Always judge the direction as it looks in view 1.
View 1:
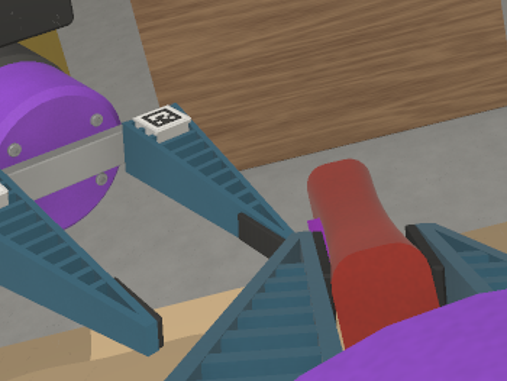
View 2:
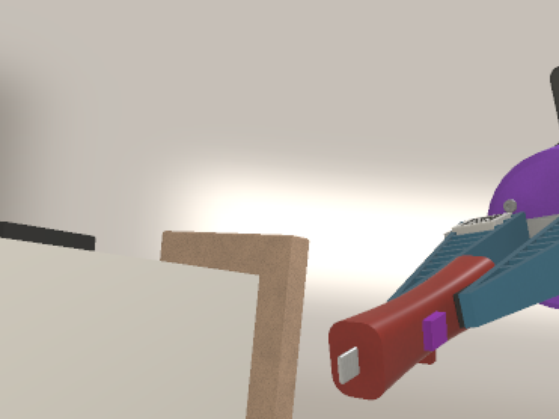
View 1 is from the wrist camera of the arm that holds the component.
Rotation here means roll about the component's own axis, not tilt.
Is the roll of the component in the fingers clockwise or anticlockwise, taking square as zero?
Anticlockwise
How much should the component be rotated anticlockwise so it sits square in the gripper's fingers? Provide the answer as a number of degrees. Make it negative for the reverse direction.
-10
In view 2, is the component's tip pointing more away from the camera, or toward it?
Toward
